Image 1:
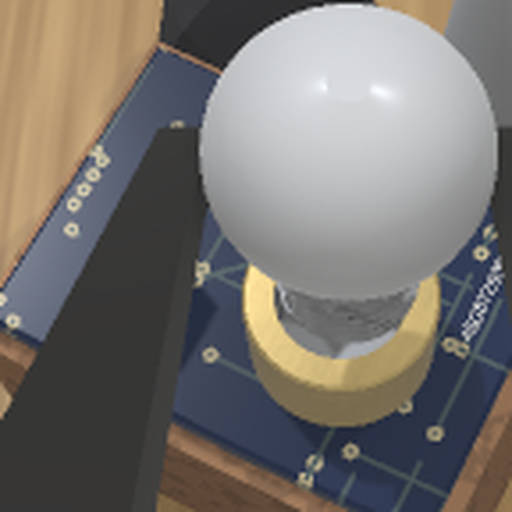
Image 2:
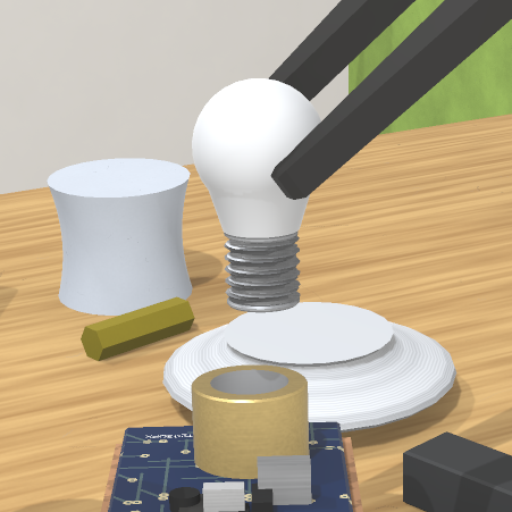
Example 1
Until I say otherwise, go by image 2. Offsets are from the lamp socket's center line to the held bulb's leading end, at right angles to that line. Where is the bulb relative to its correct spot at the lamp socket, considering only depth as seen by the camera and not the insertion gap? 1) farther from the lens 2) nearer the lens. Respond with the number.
1
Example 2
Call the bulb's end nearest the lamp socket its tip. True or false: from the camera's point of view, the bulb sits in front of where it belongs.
False
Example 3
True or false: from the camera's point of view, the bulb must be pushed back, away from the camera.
False
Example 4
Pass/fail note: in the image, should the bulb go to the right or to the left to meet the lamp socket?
To the left
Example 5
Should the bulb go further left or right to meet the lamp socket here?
left
